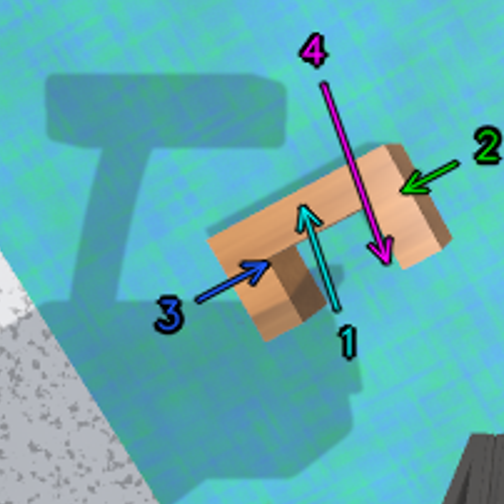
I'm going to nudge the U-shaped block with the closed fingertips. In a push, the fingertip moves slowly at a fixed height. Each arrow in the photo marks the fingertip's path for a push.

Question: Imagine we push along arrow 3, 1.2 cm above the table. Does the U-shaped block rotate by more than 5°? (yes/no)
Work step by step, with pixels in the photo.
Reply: The push goes from (198, 299) to (265, 264).
In the photo, it goes mostly right.
The center of mass is at (330, 228).
The push's line passes through the center of mass.
Pushing right, through the center of mass, slides it with almost no turn.
Answer: no
